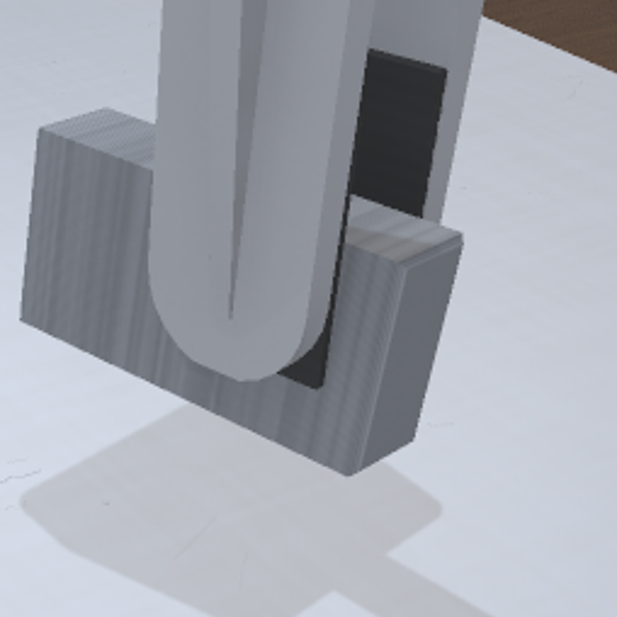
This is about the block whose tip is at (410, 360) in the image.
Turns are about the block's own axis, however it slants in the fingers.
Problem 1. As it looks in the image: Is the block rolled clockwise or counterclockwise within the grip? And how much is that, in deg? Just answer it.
Clockwise, 5 degrees
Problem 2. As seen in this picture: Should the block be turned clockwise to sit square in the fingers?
No
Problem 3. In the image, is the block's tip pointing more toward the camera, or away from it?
Toward
